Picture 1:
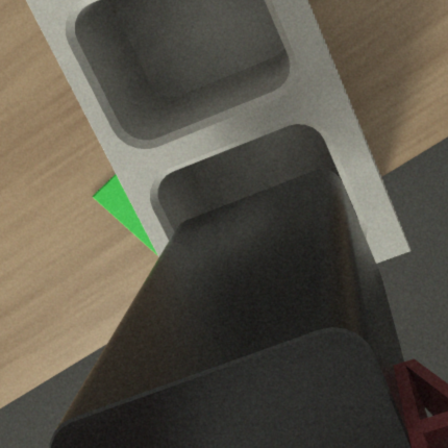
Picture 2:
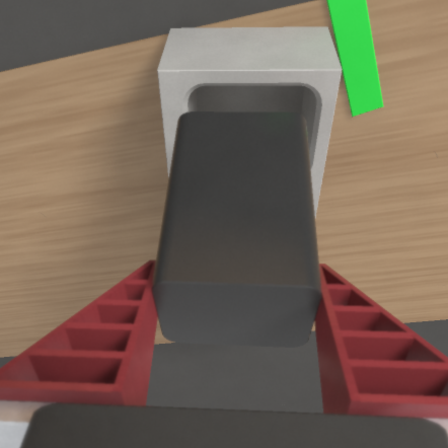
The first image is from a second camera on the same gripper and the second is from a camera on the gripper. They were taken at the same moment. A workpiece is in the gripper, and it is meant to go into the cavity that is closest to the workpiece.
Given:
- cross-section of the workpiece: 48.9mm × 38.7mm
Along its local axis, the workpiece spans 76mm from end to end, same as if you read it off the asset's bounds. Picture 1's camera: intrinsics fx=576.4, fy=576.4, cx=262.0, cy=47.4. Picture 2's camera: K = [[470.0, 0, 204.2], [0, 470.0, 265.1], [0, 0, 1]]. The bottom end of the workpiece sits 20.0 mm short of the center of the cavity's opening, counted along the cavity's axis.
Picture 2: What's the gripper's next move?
Tilt the workpiece's tail end 9° to the near side, pivoting on its leading end. Move the workpiece 4.0 mm right and 4.7 mm to the far side. Then guide it straight in.
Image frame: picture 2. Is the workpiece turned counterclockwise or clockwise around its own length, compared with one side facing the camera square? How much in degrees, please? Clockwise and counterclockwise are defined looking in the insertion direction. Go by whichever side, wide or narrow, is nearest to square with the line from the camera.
0°
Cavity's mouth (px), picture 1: [258, 214]
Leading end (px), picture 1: [277, 260]
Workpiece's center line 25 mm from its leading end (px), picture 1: [271, 309]
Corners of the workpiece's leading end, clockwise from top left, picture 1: [167, 227], [334, 162], [389, 295], [222, 355]
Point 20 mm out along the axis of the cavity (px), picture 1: [256, 251]
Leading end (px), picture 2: [240, 151]
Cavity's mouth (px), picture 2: [250, 136]
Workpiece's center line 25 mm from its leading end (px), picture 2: [239, 197]
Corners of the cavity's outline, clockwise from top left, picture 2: [186, 87], [319, 87], [306, 178], [191, 177]
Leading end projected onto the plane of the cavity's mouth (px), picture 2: [241, 126]
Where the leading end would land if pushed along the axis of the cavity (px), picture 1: [277, 222]
